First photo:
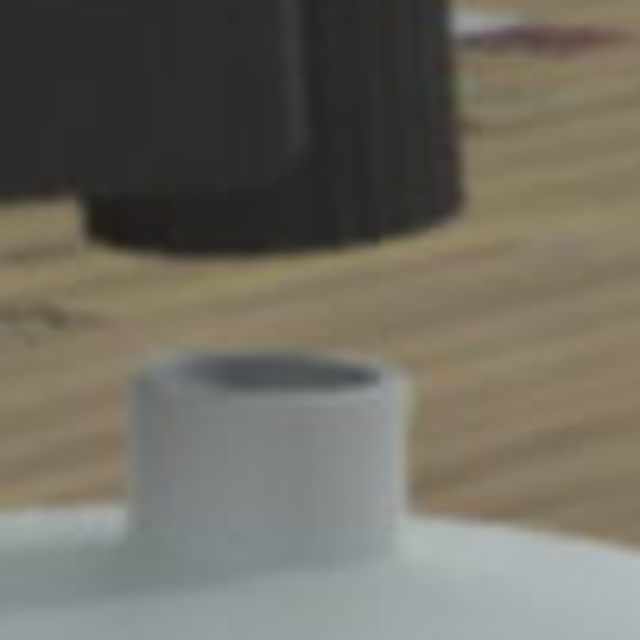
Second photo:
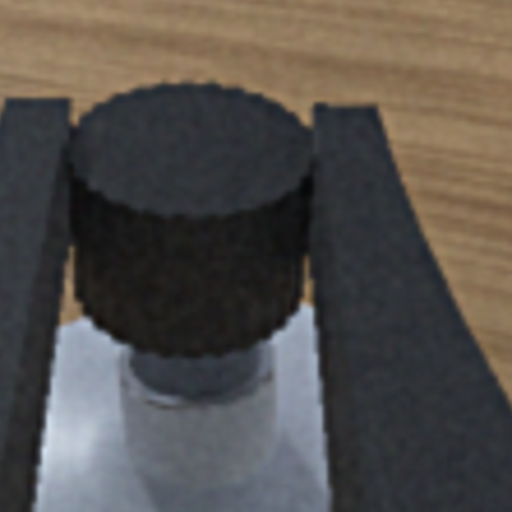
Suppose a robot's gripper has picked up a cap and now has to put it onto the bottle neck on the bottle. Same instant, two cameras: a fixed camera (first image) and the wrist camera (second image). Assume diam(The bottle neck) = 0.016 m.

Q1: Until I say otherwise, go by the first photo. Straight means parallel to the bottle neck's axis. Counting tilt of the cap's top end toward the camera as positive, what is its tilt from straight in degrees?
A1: 3°
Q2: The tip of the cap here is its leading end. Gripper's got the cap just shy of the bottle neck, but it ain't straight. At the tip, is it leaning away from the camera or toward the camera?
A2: Away
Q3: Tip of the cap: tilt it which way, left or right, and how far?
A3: 6° to the left
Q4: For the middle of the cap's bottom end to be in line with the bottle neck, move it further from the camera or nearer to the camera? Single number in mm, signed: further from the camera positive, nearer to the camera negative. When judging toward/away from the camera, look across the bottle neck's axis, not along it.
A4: 0
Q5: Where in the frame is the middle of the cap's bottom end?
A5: (273, 218)
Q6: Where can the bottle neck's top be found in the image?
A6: (268, 373)
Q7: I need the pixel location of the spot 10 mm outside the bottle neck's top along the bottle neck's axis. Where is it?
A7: (273, 201)
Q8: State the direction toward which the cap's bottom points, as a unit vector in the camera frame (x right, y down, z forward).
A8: [0.09, 0.98, 0.18]
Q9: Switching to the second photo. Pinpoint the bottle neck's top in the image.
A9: (196, 357)
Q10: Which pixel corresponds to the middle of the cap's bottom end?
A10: (188, 281)
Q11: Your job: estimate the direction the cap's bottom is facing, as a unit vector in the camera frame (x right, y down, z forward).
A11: [-0.02, 0.84, 0.54]
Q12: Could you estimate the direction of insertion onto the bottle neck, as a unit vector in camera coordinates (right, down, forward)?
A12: [0.05, 0.89, 0.46]
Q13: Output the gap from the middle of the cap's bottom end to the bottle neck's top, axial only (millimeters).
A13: 9 mm
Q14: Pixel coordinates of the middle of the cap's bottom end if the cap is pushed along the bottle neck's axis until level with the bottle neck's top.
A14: (193, 357)
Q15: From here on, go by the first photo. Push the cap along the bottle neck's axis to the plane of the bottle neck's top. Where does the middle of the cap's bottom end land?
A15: (268, 372)
